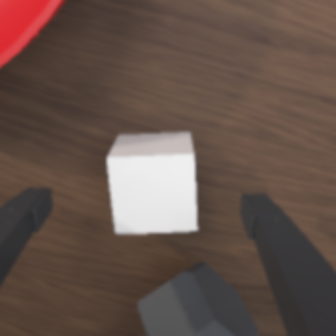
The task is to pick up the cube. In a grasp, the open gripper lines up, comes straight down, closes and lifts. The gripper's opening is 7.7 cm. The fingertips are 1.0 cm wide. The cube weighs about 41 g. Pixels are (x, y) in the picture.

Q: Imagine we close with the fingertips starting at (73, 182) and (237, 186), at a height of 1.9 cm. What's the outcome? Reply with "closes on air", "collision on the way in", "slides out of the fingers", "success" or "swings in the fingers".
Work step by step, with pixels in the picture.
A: Way in: clear.
The fingers overlap it by 1.7 cm from their tips.
Width at the pads: 3.5 cm
Once gripped, the pads press on it head-on.
Weight: about 41 g
Center of mass: (154, 180), 0.2 cm horizontally from the middle of where it's gripped
The pads can hold that.
Answer: success
